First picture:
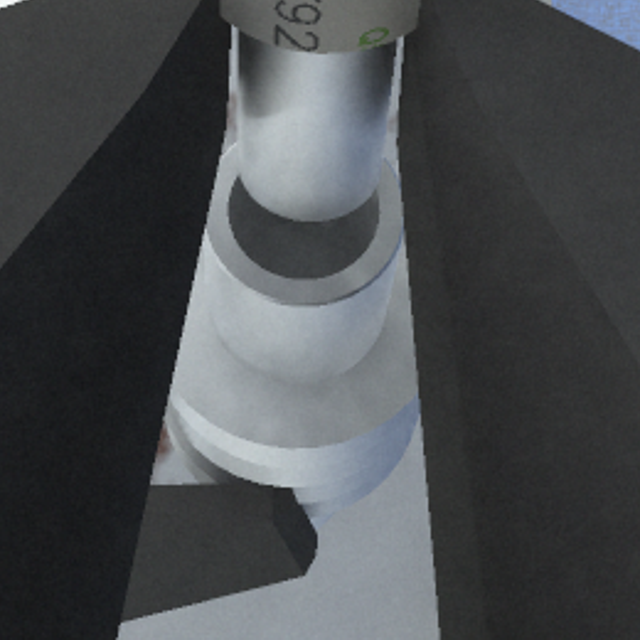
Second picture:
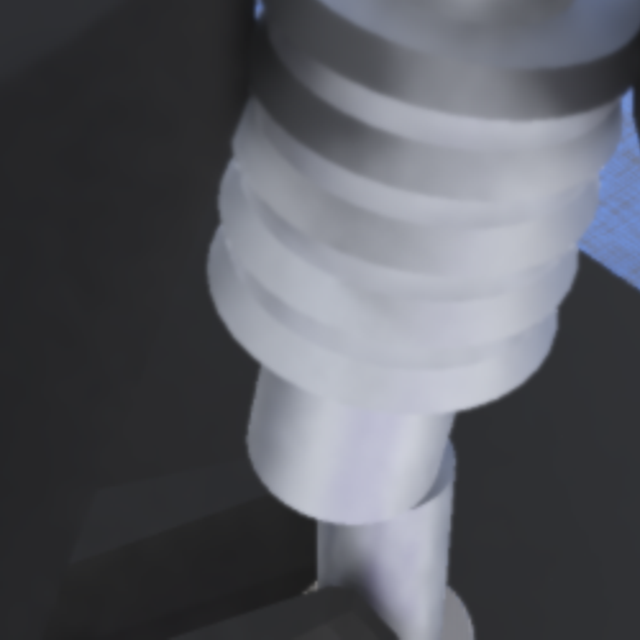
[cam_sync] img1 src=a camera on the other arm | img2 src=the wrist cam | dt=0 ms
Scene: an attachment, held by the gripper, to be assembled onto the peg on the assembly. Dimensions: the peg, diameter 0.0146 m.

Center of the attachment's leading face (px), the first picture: [304, 208]
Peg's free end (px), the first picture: [310, 161]
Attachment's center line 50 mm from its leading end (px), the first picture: [292, 372]
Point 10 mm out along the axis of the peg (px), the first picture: [306, 216]
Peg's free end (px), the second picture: [386, 458]
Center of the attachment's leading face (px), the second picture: [344, 446]
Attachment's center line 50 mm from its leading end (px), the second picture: [442, 55]
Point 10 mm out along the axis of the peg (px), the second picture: [389, 388]
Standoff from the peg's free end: 1.7 mm
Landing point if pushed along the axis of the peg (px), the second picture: [343, 457]
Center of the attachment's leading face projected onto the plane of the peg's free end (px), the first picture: [304, 198]
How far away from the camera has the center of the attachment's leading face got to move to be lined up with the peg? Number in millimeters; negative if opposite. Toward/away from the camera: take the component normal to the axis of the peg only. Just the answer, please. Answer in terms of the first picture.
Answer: 4.6
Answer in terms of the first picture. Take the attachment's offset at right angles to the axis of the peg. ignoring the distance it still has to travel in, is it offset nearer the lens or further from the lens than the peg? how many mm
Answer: nearer the lens, 4.6 mm
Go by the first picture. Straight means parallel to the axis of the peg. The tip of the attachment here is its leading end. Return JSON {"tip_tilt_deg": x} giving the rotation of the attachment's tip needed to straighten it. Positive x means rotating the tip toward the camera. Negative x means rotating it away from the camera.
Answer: {"tip_tilt_deg": -9}
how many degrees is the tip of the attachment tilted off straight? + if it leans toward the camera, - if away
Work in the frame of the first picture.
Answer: +9°
